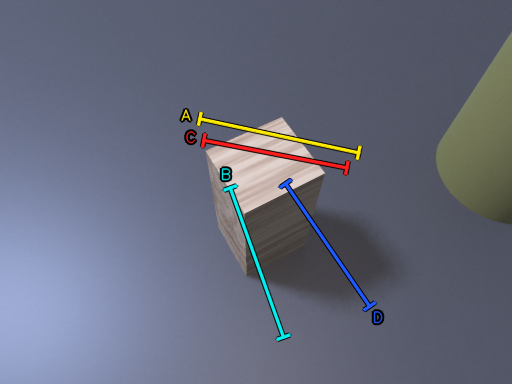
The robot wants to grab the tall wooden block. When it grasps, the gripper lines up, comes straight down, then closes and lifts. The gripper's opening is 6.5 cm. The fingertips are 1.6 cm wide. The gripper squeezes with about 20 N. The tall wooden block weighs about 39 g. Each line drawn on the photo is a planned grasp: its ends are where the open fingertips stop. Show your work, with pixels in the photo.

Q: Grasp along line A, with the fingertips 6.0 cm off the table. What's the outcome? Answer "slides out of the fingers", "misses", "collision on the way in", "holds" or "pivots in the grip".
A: Open fingertips: (199, 118) and (358, 152)
Way in: clear.
The fingers overlap it by 0.6 cm from their tips.
They meet a corner or a slope.
That's too steep for friction to hold.
Answer: slides out of the fingers
